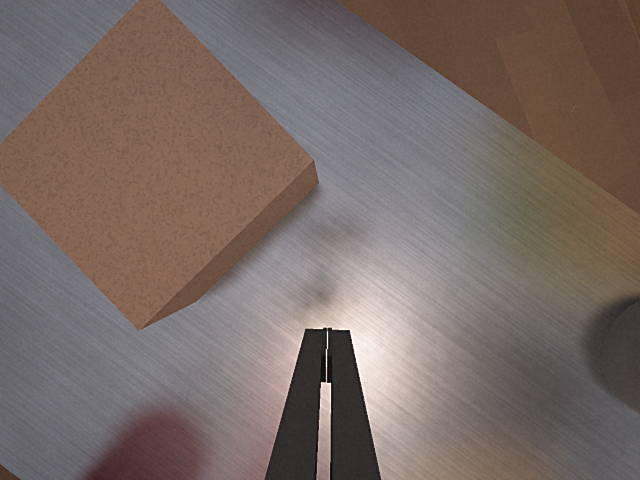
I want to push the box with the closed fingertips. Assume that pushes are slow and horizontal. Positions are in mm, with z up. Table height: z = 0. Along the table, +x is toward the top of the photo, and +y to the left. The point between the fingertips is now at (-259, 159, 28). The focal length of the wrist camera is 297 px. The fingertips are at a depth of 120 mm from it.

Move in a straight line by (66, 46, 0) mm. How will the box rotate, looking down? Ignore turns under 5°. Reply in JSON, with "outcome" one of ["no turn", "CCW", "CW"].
{"outcome": "CCW"}
